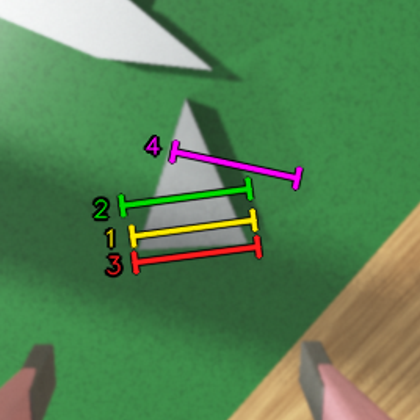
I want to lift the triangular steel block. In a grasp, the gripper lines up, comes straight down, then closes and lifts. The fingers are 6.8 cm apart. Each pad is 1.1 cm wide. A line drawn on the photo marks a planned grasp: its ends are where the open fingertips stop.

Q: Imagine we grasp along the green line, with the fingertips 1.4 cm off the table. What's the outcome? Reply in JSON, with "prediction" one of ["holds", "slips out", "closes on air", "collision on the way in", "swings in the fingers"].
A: {"prediction": "holds"}
